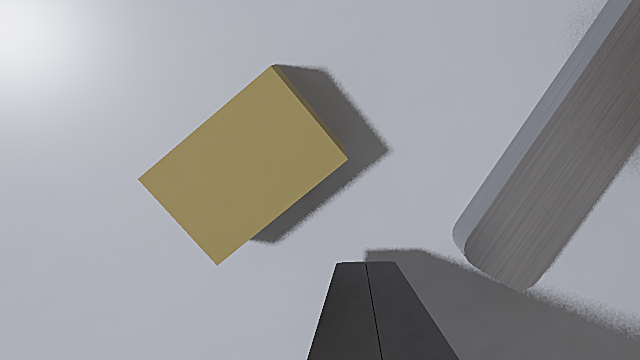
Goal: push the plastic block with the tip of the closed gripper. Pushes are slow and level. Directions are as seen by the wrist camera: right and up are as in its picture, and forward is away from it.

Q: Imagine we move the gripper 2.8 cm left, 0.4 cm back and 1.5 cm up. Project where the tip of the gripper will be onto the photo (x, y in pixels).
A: (223, 203)

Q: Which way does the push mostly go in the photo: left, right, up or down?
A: left

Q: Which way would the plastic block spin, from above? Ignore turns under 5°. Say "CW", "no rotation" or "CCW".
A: CW
